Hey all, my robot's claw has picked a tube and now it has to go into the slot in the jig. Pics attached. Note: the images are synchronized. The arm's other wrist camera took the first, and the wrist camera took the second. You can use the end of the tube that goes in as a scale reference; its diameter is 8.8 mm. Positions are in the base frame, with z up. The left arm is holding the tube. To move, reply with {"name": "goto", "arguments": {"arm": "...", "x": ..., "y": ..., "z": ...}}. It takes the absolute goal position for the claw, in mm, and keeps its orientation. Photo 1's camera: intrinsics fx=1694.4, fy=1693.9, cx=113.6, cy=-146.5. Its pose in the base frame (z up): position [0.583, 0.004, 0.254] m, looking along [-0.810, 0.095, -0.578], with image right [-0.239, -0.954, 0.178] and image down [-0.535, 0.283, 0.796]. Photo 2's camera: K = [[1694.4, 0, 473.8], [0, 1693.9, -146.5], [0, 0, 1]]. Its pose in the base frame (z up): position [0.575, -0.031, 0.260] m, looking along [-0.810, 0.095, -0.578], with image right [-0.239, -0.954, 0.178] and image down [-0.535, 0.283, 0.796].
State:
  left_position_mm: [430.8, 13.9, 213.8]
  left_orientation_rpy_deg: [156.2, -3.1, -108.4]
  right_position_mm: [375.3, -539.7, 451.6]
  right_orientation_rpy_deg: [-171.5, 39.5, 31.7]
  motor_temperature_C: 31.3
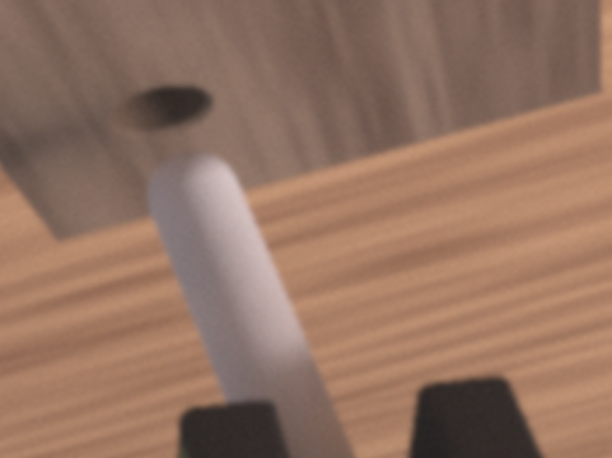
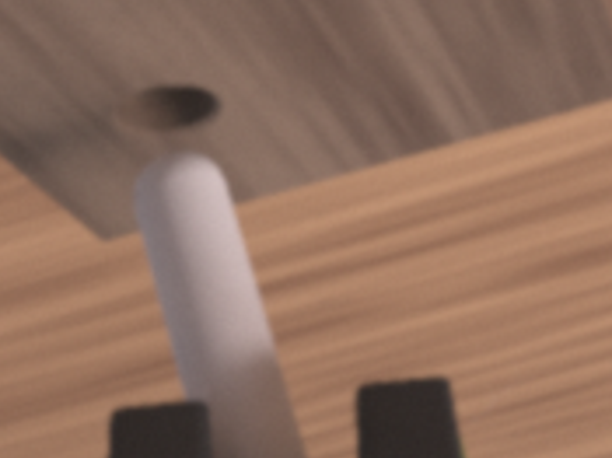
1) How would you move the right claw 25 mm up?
{"name": "goto", "arguments": {"arm": "right", "x": 375.3, "y": -539.7, "z": 476.6}}
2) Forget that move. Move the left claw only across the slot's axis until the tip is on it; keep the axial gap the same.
{"name": "goto", "arguments": {"arm": "left", "x": 427.4, "y": 14.9, "z": 213.8}}
